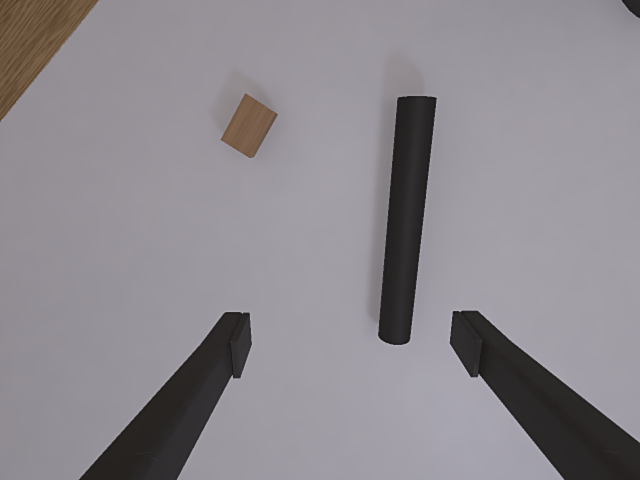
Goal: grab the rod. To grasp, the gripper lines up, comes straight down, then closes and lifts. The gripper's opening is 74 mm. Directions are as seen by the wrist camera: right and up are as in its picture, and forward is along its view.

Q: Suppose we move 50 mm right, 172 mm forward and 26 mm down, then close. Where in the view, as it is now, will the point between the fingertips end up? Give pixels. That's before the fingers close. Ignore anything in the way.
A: (391, 307)

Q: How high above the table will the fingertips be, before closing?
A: 10 mm

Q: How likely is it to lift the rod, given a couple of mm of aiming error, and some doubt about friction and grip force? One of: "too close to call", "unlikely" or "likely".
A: likely
